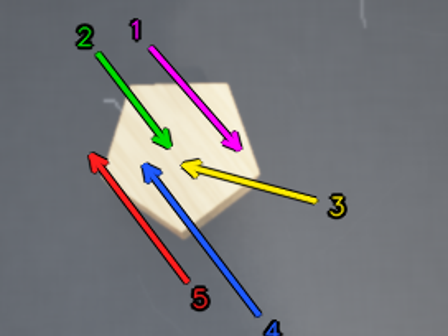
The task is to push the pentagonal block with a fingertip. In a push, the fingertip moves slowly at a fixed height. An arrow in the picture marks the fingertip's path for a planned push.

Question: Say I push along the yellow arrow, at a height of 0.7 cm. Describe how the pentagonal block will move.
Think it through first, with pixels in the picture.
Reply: The push goes from (314, 200) to (184, 165).
In the picture, it goes mostly left.
The center of mass is at (181, 159). Projected to the push's height, it's at (182, 163).
The push's line passes through the center of mass.
Pushing left, through the center of mass, slides it with almost no turn.
Answer: It slides along with almost no turn.
